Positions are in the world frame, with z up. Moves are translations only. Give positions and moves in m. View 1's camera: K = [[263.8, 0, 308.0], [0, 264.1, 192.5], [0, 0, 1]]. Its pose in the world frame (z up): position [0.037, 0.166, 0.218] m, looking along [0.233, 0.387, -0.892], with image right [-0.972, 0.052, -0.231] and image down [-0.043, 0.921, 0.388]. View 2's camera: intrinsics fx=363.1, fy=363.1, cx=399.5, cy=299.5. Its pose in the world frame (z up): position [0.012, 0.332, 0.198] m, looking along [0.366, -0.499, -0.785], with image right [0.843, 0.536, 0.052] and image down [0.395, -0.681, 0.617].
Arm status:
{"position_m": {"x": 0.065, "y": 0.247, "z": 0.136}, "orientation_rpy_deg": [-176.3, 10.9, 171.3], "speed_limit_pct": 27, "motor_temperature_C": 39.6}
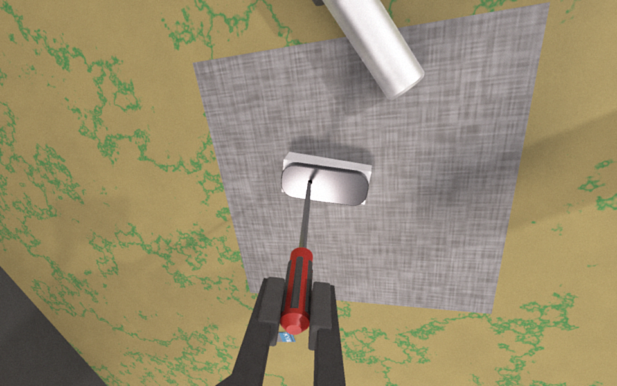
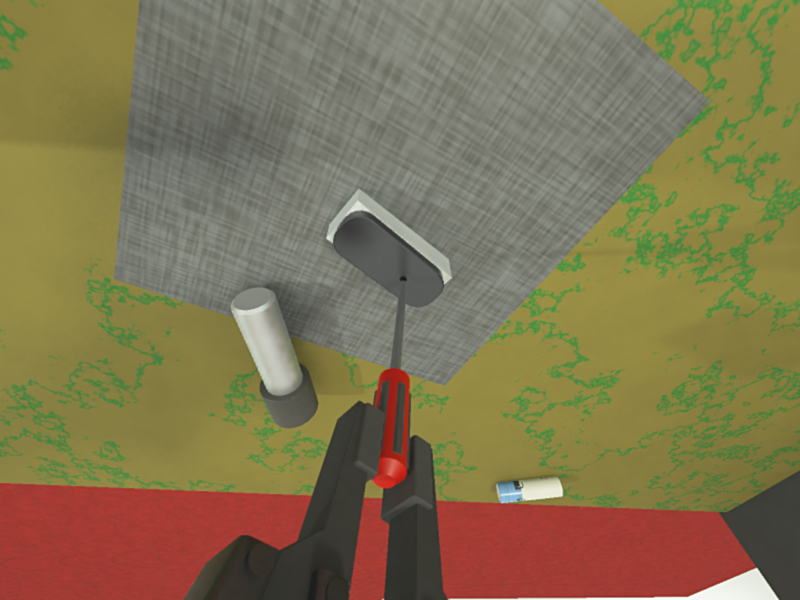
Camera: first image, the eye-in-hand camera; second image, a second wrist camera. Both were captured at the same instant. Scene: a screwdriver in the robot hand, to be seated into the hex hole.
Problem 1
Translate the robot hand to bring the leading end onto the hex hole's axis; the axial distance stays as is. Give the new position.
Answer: {"x": 0.065, "y": 0.247, "z": 0.136}
